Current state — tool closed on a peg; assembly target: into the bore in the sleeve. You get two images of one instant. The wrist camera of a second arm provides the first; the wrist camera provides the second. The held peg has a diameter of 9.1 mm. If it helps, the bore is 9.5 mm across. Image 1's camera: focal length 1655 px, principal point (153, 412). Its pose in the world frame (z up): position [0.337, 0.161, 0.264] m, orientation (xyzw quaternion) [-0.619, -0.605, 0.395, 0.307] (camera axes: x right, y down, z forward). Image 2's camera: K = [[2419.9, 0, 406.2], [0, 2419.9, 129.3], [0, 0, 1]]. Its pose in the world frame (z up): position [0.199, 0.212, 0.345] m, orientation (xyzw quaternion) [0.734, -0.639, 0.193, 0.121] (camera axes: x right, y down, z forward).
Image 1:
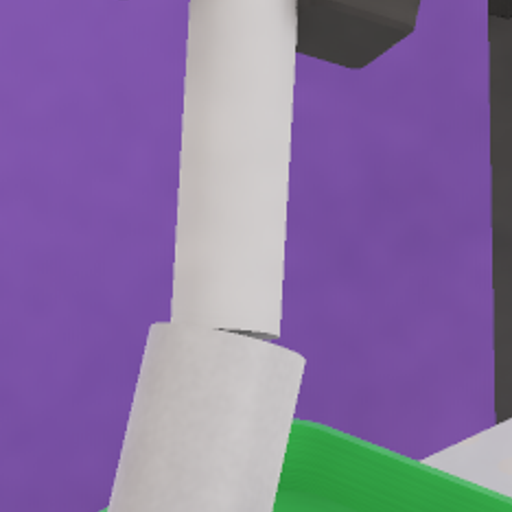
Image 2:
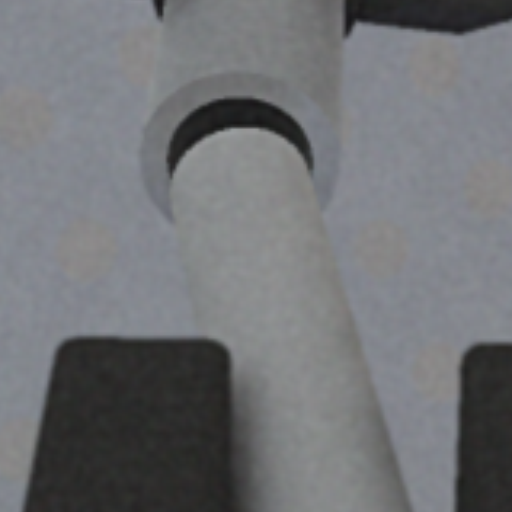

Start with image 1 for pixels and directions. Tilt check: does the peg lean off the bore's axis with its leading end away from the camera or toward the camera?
away
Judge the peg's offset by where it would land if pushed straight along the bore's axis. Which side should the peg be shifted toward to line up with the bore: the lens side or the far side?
the lens side
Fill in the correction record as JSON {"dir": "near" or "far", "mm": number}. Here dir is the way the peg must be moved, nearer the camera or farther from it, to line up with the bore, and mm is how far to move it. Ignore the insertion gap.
{"dir": "near", "mm": 1.5}
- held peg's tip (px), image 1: (225, 334)
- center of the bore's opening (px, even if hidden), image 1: (227, 343)
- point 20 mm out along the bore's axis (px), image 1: (280, 112)
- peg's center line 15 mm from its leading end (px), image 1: (235, 156)
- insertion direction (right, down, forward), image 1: [-0.22, 0.97, -0.09]
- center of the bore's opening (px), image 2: (240, 161)
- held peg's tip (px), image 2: (240, 189)
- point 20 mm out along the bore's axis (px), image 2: (223, 330)
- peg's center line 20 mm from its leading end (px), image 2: (283, 359)
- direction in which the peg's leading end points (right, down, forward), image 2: [-0.18, -0.47, 0.87]
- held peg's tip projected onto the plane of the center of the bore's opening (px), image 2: (241, 182)
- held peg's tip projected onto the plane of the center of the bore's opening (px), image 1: (222, 345)
